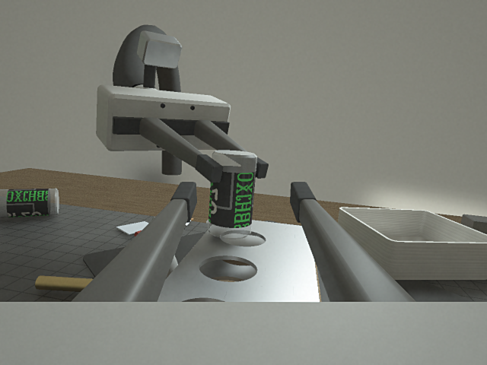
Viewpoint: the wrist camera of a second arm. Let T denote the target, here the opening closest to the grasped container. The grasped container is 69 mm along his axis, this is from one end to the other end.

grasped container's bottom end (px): (229, 232)
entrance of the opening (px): (242, 237)
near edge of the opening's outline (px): (242, 246)
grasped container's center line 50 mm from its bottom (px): (233, 175)
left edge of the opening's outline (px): (219, 236)
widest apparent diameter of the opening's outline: 46 px
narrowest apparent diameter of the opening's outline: 16 px
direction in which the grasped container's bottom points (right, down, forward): [-0.07, 0.98, 0.19]
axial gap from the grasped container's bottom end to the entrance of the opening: 0.26 cm
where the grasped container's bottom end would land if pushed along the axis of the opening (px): (229, 235)
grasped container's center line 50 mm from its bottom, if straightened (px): (233, 175)
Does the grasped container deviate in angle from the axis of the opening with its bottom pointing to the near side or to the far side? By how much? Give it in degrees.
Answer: 0°
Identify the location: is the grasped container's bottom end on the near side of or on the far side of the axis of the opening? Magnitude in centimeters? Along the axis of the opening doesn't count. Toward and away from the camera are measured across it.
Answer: Can't tell exactly from this view: probably between 0.10 cm to the far side and 1.10 cm to the far side. I'd look again from closer, or from another side.
